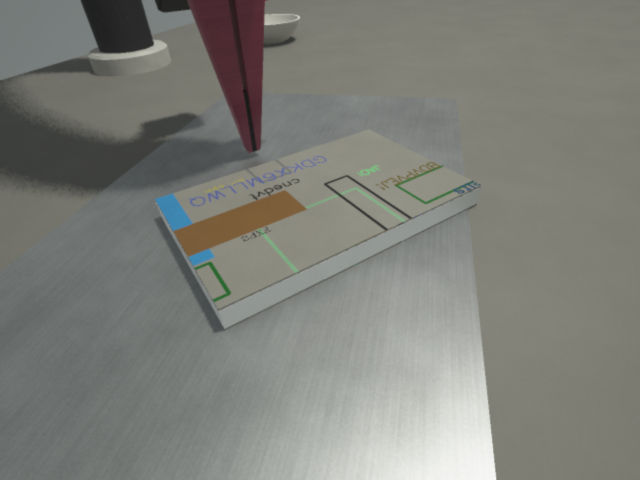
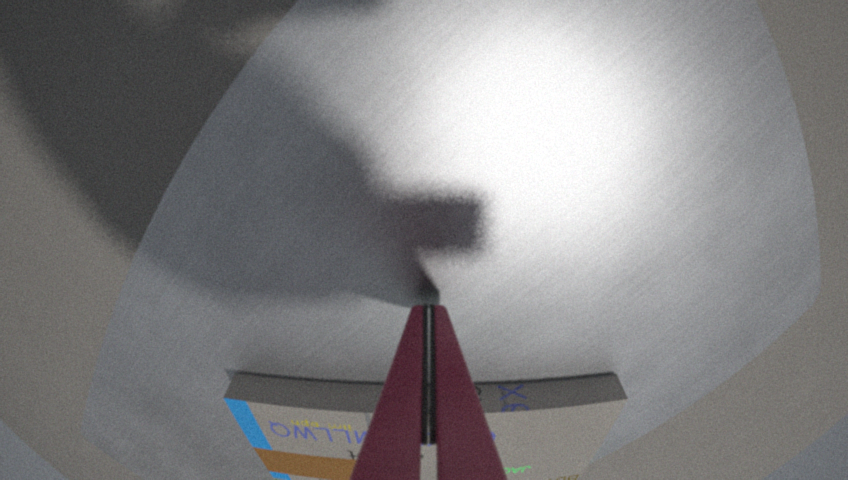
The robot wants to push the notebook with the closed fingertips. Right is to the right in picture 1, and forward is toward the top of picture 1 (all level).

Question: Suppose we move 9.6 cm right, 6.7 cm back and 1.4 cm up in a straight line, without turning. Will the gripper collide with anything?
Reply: Yes
